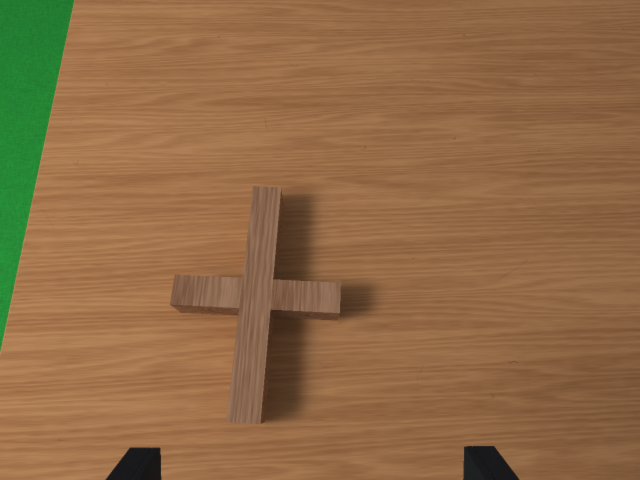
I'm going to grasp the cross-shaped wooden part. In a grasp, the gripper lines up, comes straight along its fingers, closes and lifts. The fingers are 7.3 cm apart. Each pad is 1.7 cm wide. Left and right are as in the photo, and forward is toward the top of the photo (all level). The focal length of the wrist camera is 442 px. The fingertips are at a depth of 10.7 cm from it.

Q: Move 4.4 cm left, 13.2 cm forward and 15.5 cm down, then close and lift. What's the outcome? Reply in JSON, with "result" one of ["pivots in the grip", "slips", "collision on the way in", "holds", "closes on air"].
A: {"result": "holds"}
